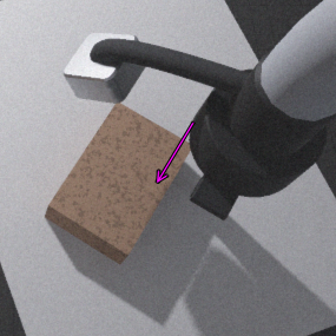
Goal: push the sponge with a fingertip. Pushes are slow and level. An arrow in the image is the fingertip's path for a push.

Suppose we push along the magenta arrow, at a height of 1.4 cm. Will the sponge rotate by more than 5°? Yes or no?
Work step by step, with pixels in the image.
The push goes from (193, 122) to (157, 181).
In the image, it goes mostly down.
The center of mass is at (118, 181).
The push's line passes right of the center of mass.
Pushing down, right of the center of mass, turns it clockwise.
Answer: Yes
